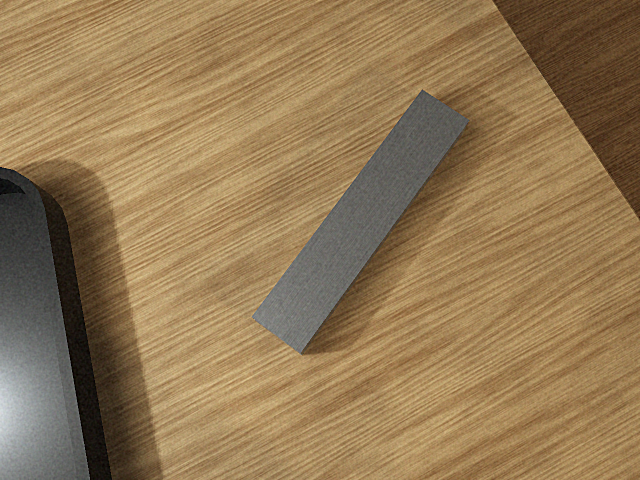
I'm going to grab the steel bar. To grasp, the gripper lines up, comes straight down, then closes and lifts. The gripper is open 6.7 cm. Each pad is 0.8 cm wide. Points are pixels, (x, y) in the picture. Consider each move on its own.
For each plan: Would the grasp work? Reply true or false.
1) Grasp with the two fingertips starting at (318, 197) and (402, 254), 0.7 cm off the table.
true
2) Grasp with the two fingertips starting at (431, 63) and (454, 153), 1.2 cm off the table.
false
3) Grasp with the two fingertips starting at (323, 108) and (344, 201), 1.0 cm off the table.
false
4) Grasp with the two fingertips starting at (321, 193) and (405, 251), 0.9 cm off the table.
true
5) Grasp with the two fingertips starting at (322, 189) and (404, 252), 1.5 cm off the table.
true
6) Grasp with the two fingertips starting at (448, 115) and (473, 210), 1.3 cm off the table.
false
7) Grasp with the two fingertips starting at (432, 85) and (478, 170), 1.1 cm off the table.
false
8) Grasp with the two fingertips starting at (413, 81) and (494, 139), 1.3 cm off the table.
false
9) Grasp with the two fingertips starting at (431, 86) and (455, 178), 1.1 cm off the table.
false
